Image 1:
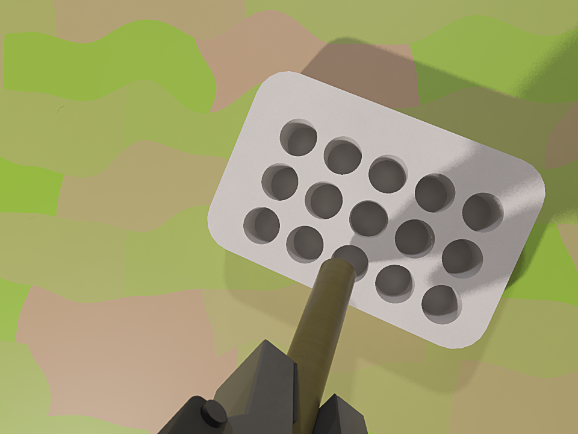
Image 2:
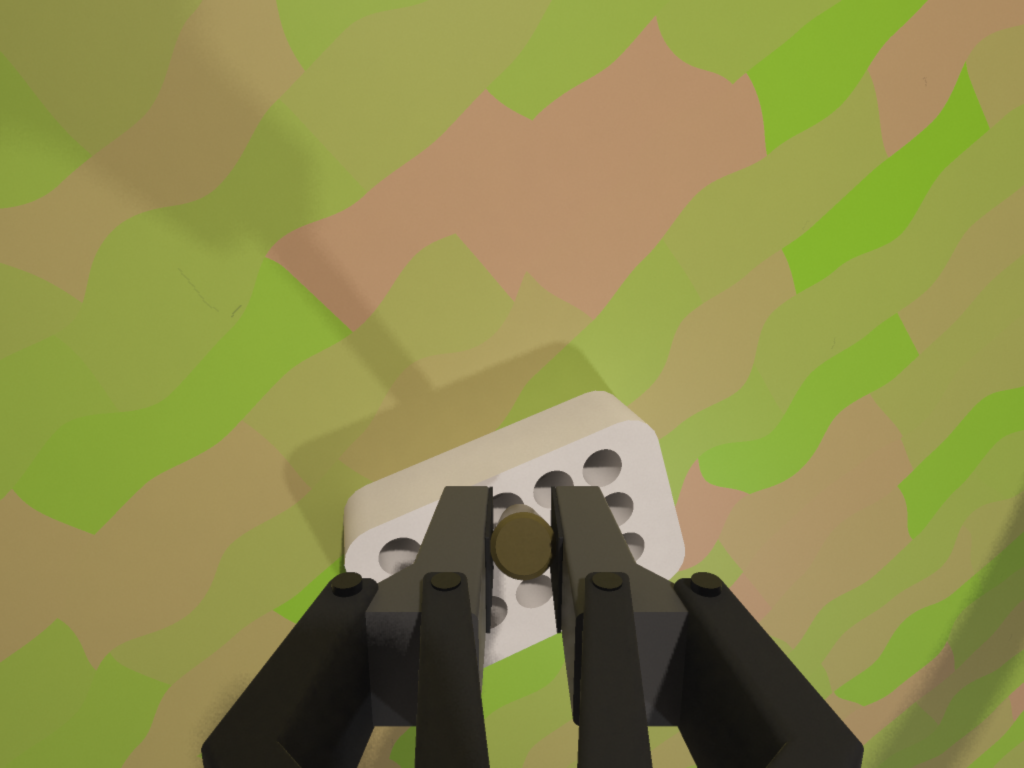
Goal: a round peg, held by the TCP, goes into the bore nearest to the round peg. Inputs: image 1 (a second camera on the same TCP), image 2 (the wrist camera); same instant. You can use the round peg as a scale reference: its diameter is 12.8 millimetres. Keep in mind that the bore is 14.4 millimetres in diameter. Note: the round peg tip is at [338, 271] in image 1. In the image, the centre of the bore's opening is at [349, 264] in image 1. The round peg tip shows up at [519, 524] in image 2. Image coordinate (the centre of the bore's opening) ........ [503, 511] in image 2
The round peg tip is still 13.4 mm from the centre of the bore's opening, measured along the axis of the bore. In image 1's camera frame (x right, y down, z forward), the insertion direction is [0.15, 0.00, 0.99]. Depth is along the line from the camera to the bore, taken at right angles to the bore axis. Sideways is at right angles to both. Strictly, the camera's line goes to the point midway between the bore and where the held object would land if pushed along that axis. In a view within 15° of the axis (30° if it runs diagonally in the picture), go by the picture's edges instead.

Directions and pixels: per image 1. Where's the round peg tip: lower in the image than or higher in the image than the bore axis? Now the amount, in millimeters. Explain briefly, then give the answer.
Leading end at [338, 271], bore at [349, 264]
Gap along the axis ≈ 13.4 mm
Pushed straight in, it lands at [340, 267]
Its miss has a component of 3.1 px toward the bottom of the picture
Scale that way ≈ 2.68 px/mm
Offset = 3.1 / 2.68 = 1.2 mm
So: 1.2 mm lower
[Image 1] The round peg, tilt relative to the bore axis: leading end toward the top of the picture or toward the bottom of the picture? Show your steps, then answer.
Leading end at [338, 271]
50 mm back along its center line: [300, 385]
If it were straight, that would be at [327, 292]
The difference has a component of 101.2 px toward the bottom of the picture
At about 3.86 px/mm, that's 101.2 / 3.86 = 26.2 mm
Its tail end leans asin(26.2 / 50) = 32° that way, so its leading end points toward the top of the picture
So: Up
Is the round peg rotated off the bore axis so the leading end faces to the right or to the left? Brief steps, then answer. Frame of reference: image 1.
Leading end at [338, 271]
50 mm back along its center line: [300, 385]
If it were straight, that would be at [327, 292]
The difference has a component of 30.1 px to the left
At about 3.85 px/mm, that's 30.1 / 3.85 = 7.8 mm
Its tail end leans asin(7.8 / 50) = 9° that way, so its leading end points to the right
So: Right
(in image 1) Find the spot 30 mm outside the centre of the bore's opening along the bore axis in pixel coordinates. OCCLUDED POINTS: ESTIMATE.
[345, 273]
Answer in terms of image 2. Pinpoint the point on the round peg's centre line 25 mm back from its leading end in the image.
[520, 529]
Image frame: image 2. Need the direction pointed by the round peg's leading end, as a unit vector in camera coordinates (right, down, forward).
[0.00, 0.17, 0.99]
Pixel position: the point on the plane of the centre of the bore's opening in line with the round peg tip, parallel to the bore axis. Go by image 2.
[508, 502]
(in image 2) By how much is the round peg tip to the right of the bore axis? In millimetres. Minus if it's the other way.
2.7
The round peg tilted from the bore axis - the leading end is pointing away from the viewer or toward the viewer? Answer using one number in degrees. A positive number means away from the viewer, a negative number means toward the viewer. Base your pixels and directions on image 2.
33
